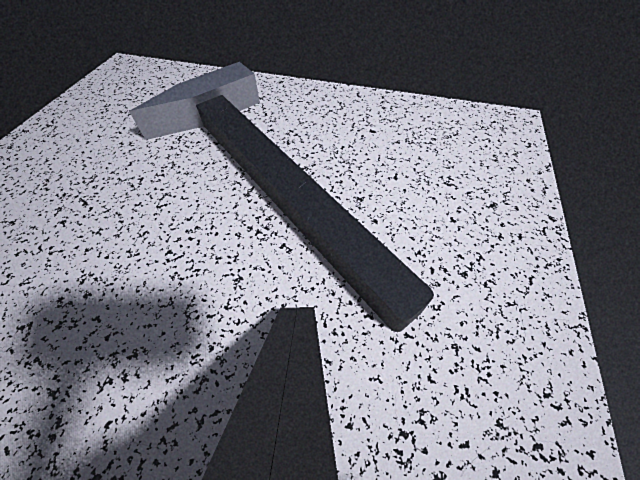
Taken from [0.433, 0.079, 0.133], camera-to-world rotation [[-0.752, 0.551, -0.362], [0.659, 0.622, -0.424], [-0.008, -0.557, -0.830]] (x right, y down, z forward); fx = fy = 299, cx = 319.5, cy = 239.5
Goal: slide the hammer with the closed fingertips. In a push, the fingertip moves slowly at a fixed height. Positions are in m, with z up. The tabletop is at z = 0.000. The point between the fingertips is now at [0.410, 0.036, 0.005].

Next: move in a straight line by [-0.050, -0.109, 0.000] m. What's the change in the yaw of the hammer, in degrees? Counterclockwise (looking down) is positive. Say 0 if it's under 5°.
20

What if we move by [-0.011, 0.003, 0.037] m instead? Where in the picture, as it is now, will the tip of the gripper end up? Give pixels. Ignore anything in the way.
[320, 260]

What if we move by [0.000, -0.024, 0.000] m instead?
[265, 275]

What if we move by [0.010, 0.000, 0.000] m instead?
[279, 327]

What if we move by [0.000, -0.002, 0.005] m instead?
[293, 304]

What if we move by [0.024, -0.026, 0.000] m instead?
[220, 303]

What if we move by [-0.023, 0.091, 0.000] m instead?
[515, 459]
